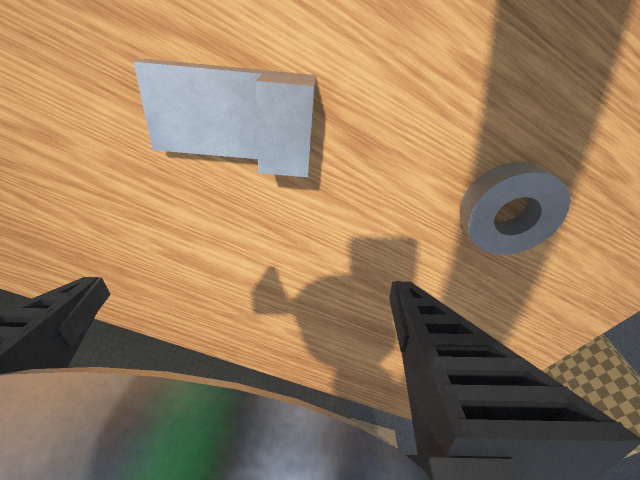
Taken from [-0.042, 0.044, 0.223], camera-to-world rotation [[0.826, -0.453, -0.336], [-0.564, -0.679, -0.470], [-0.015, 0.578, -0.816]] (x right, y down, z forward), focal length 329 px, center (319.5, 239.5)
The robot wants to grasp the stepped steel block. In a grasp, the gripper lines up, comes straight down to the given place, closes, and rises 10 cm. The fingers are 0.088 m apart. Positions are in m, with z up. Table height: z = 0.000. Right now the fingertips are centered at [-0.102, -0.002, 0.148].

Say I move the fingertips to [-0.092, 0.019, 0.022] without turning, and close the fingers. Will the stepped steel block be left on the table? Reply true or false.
false
